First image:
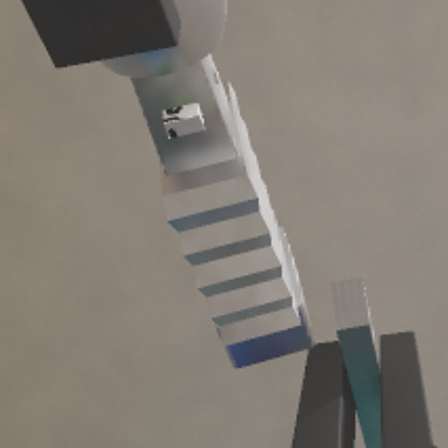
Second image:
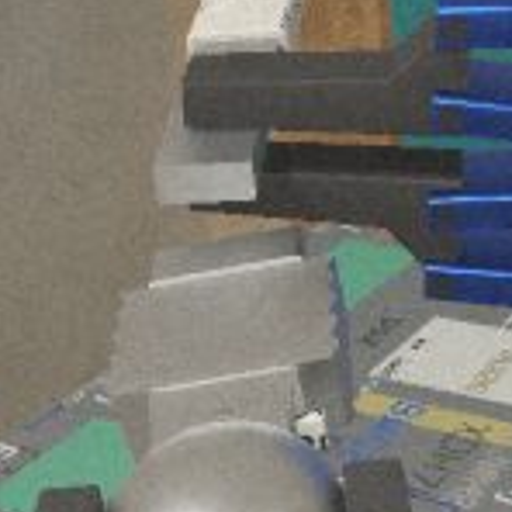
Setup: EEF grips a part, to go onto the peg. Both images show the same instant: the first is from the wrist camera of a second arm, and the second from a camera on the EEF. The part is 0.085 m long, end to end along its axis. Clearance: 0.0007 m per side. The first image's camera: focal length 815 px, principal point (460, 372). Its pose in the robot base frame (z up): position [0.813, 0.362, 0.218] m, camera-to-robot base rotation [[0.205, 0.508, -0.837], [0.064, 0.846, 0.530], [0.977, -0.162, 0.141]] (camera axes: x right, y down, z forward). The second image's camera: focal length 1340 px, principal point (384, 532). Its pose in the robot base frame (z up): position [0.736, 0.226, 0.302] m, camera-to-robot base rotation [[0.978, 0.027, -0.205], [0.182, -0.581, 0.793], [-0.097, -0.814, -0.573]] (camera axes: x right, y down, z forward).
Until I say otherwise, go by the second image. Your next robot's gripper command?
Tilt the part's rear end 4.4° to the left, pivoting on its leading end. Roll it 5.9° clockwise, as seen from its rear end. Shift the part 9.2 mm to the left and 14.4 mm toward the viewer. Then push it straight on.
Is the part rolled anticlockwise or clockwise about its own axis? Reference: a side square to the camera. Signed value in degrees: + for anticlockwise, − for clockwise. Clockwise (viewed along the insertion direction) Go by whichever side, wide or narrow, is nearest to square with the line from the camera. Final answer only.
15.8
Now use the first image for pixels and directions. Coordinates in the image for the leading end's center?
(266, 316)
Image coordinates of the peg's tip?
(349, 302)
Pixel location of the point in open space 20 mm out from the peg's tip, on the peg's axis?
(330, 220)
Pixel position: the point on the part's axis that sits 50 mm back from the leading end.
(179, 84)
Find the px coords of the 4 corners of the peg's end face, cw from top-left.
(330, 282), (362, 276), (369, 324), (335, 330)
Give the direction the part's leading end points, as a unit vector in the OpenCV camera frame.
[0.11, 0.68, 0.72]
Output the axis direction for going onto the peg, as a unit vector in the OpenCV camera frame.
[0.09, 0.74, 0.67]
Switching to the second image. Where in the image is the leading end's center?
(237, 277)
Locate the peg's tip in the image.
(204, 183)
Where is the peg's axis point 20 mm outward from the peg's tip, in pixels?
(190, 236)
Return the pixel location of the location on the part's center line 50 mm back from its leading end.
(229, 444)
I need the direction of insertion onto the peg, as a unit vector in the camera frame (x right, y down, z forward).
[0.01, -0.63, 0.78]
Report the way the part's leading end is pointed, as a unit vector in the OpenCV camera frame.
[-0.06, -0.64, 0.76]
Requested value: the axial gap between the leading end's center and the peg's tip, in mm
3.1 mm
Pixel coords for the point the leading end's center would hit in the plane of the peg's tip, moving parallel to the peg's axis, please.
(239, 269)
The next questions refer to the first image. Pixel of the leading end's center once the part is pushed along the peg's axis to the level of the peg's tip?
(270, 328)
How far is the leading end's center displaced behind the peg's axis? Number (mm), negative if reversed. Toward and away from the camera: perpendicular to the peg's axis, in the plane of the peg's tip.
-1.8
